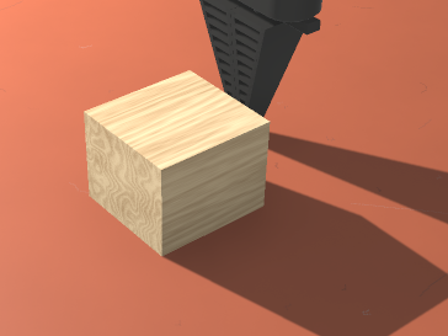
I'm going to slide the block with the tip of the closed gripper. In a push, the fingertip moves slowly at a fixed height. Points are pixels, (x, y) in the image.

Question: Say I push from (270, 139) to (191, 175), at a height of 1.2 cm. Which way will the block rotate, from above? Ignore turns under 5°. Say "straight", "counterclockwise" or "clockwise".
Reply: straight
